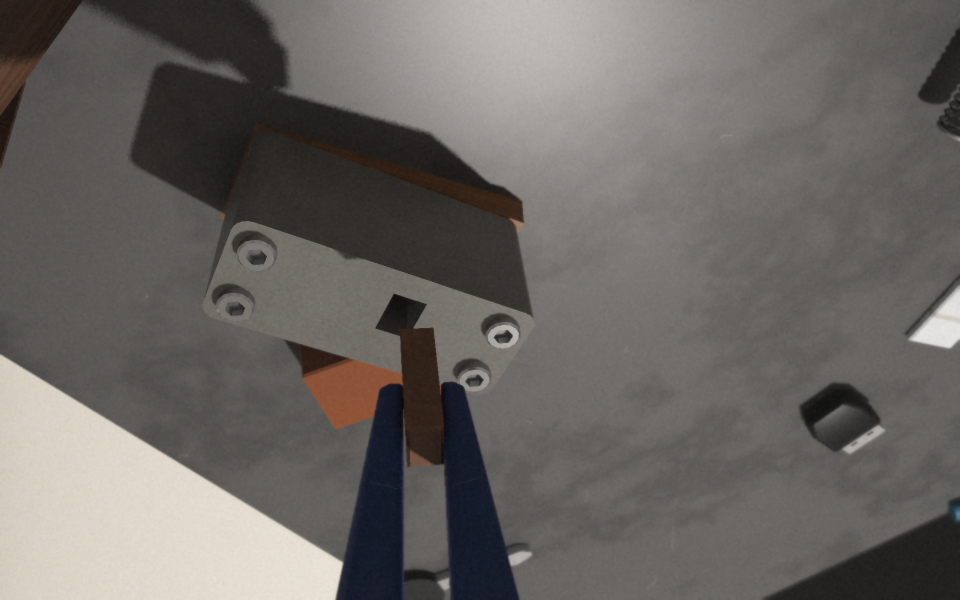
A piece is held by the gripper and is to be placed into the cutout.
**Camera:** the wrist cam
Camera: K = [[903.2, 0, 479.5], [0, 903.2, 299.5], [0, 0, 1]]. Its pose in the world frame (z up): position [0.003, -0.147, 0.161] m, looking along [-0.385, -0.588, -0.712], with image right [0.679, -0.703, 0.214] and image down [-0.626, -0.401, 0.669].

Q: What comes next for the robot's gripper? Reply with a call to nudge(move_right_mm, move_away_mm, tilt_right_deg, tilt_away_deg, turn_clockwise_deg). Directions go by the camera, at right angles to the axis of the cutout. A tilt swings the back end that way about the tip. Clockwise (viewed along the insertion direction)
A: nudge(-2.8, 8.2, -2, 4, 25)
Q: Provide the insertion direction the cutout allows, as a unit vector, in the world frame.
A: [0.04, -0.15, -0.99]
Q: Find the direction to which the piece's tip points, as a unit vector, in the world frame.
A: [-0.02, -0.17, -0.99]
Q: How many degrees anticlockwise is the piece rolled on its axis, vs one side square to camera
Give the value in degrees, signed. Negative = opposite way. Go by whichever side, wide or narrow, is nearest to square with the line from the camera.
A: -2
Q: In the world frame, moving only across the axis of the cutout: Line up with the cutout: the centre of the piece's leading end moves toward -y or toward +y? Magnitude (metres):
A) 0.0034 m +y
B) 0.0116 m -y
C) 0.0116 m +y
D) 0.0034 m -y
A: D
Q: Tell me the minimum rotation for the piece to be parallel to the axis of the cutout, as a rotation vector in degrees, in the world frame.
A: [1, -4, 1]
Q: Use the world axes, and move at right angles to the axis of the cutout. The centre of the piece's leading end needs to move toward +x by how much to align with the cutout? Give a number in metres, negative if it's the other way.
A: -0.0080
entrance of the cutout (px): x=400, y=316
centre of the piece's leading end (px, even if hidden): x=417, y=345
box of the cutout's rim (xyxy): [374, 293, 427, 338]
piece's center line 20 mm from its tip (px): x=423, y=427
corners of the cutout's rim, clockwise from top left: x=393, y=293, x=427, y=304, x=407, y=338, x=374, y=328
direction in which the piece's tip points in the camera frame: [-0.11, -0.58, 0.81]
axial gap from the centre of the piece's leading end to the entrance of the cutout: 0.0176 m
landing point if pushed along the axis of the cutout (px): x=414, y=282
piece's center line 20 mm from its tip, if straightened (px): x=420, y=433
